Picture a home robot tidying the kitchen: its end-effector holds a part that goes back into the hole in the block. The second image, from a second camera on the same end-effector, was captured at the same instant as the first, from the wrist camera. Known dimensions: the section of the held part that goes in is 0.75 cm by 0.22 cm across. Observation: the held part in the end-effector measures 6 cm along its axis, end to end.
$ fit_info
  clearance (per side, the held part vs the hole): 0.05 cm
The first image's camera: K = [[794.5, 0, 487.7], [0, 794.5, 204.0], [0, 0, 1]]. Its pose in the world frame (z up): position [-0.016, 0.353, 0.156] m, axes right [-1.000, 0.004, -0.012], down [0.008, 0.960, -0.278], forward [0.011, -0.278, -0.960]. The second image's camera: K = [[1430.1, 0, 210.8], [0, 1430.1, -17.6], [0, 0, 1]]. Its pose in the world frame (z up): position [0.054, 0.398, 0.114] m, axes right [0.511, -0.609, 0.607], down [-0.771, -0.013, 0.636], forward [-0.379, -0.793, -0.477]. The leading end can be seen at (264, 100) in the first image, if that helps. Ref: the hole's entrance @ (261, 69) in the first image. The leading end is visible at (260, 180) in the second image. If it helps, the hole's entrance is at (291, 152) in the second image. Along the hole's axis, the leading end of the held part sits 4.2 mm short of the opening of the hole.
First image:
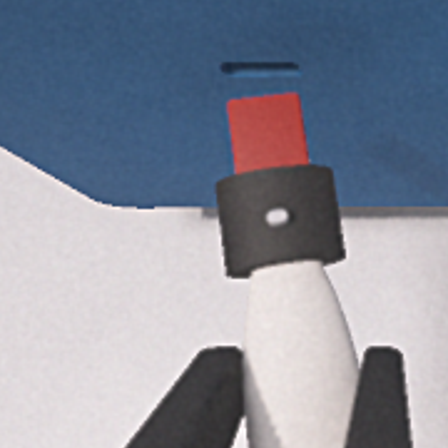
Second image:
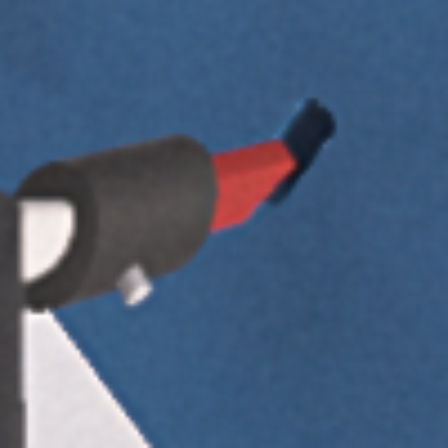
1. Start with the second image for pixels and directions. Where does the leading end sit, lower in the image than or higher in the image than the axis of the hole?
Lower

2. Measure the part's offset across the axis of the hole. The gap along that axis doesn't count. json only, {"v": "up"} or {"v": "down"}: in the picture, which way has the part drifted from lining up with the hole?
{"v": "down"}

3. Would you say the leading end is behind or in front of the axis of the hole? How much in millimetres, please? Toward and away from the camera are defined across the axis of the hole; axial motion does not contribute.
0.0 mm

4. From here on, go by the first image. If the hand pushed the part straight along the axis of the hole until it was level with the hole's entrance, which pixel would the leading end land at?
(267, 64)

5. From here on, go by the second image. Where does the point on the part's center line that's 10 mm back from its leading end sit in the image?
(150, 210)

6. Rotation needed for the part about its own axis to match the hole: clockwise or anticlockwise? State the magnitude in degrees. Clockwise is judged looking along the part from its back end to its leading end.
10° anticlockwise

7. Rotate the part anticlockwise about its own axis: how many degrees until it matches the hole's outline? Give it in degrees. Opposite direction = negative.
10

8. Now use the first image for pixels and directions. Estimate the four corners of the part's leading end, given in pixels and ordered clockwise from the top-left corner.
(226, 100), (299, 92), (300, 99), (229, 108)

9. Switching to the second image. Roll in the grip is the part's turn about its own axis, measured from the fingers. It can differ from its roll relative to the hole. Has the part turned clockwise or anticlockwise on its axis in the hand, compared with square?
Clockwise

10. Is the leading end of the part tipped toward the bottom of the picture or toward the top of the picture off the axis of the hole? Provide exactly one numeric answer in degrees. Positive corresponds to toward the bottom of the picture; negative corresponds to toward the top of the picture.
-4

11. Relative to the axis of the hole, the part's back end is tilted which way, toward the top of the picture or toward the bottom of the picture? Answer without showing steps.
Down

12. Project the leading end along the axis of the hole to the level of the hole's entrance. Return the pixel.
(295, 175)

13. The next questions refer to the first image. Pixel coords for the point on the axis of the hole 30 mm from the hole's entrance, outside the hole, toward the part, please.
(238, 345)

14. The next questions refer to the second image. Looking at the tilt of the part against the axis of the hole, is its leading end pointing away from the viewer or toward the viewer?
Toward

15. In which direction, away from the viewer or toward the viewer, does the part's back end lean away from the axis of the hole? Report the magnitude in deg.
10° away
